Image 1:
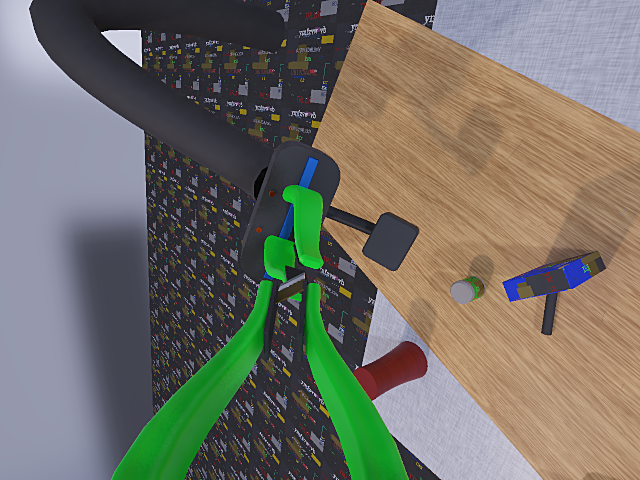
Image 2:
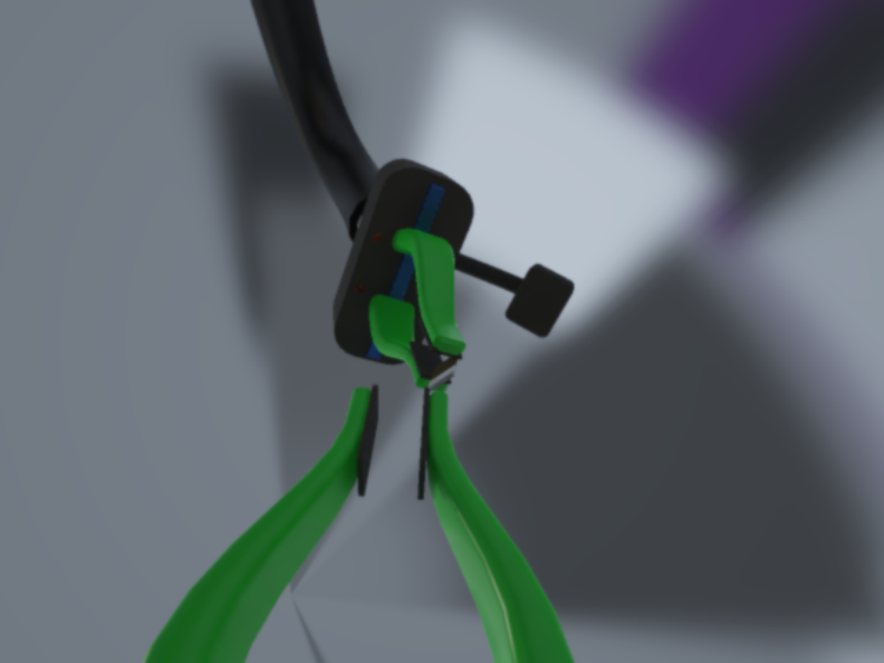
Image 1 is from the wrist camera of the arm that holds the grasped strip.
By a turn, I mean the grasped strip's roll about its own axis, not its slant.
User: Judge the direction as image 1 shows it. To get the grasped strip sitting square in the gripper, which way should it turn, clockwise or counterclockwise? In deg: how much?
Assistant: Clockwise, 31°
